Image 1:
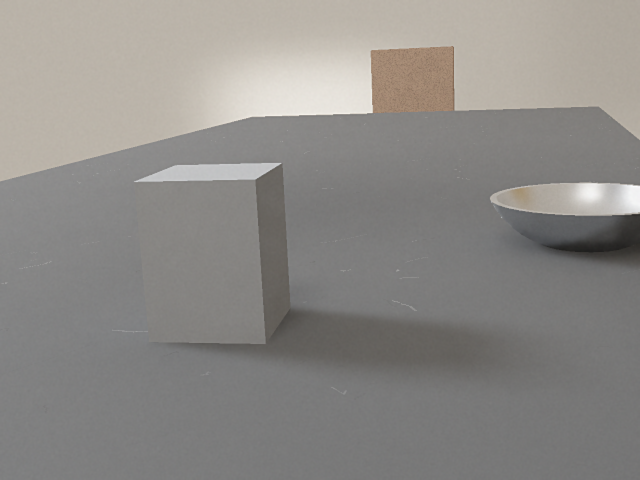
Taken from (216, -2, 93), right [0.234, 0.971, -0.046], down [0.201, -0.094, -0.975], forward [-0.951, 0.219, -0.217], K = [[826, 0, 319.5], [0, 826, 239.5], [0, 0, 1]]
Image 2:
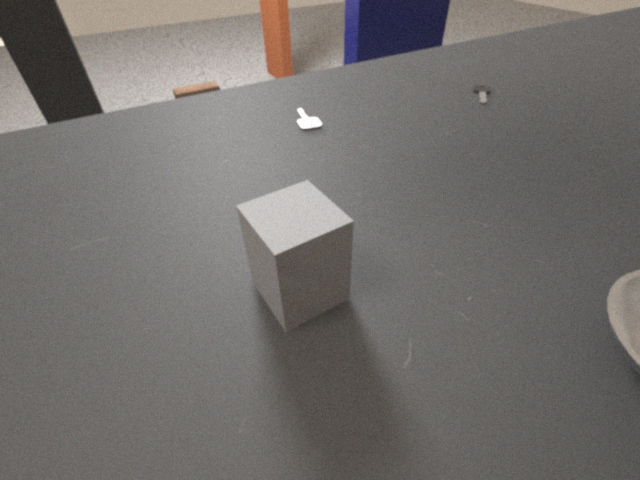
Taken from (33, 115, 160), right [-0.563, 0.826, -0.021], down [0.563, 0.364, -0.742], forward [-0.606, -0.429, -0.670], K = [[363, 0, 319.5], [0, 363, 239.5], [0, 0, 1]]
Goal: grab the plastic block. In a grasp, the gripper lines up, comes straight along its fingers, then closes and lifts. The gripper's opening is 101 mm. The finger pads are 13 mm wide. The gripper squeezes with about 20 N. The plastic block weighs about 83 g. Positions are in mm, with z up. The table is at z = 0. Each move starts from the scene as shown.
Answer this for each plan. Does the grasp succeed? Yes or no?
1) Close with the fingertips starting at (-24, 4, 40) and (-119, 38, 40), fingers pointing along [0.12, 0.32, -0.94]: Yes
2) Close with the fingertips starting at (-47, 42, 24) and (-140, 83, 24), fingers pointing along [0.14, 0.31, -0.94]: No
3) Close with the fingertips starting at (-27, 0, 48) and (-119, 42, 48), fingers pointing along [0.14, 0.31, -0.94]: Yes
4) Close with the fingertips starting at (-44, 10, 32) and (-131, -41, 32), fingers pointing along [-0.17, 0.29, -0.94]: No
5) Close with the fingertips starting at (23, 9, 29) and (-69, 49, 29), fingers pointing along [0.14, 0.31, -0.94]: No
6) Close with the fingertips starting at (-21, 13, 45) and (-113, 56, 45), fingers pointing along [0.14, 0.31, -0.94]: Yes
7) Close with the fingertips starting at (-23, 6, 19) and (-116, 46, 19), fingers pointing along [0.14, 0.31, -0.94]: Yes
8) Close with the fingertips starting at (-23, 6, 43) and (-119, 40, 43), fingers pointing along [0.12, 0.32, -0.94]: Yes
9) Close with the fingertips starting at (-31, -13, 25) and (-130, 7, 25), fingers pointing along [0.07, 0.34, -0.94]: No
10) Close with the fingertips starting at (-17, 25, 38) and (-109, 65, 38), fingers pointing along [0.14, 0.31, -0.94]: Yes
